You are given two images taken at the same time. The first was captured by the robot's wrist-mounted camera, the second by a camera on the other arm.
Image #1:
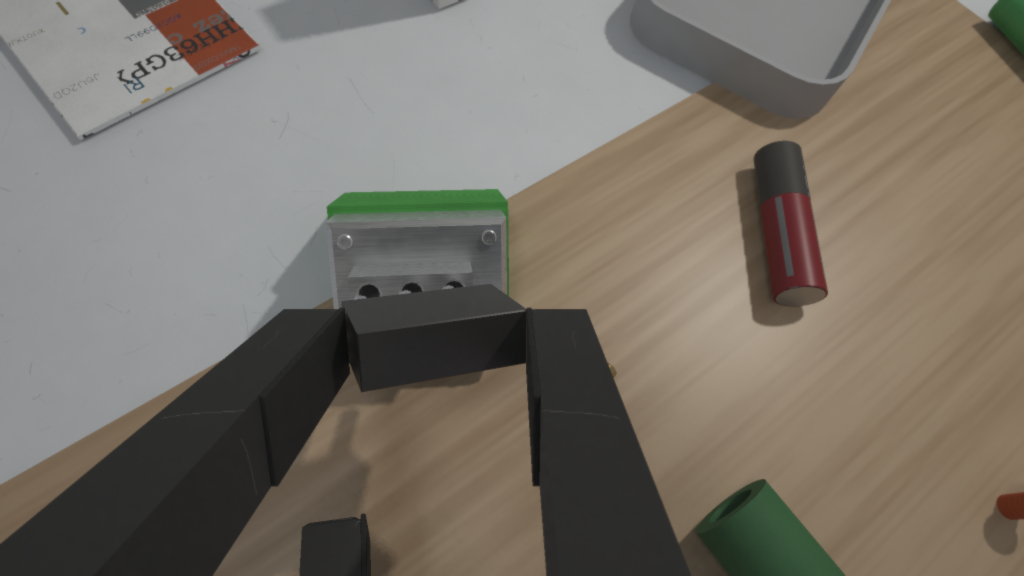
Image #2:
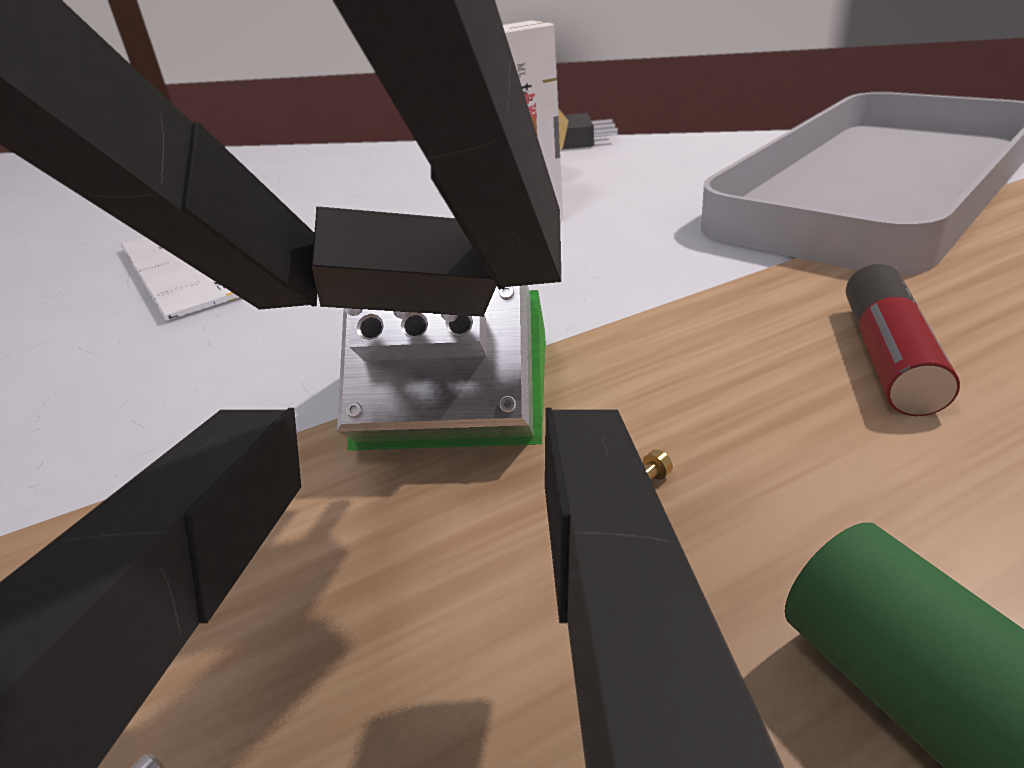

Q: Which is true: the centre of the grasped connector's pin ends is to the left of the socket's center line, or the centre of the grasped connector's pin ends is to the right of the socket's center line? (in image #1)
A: left
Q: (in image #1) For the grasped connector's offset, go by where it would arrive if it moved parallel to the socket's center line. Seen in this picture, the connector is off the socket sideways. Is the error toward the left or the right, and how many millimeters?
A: Toward the left, 1.4 mm
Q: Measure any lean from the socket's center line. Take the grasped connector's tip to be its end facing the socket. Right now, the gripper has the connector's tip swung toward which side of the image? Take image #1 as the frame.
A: Left
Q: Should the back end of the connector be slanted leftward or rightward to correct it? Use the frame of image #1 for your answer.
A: It should be slanted leftward.
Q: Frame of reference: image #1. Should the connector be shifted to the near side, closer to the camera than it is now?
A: No
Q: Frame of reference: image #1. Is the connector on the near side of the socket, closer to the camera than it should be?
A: Yes
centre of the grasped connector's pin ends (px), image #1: [405, 298]
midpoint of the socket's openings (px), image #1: [411, 293]
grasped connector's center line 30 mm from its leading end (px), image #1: [436, 336]
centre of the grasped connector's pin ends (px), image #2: [402, 310]
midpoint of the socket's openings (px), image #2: [414, 324]
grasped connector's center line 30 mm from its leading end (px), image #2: [407, 260]
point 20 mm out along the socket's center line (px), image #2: [394, 295]
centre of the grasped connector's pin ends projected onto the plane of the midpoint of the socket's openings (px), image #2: [410, 321]
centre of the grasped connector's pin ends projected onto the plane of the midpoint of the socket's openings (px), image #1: [407, 290]
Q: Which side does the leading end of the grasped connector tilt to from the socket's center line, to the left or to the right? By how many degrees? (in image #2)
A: left, 17 degrees
